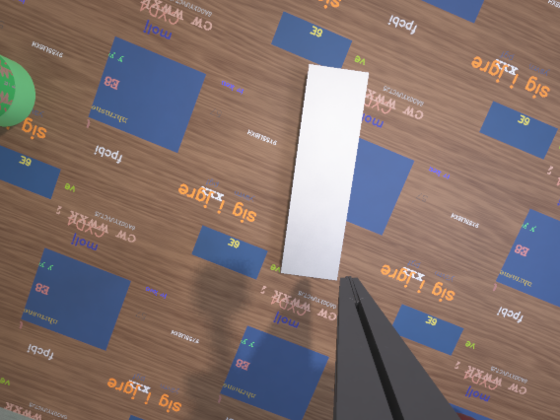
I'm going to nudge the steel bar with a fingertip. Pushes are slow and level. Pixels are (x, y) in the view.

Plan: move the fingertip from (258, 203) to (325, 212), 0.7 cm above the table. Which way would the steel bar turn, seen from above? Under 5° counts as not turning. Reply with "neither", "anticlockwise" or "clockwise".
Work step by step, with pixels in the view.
In the view, it goes mostly right.
The center of mass is at (322, 176).
The push's line passes below the center of mass.
Pushing right, below the center of mass, turns it counterclockwise.
Answer: anticlockwise
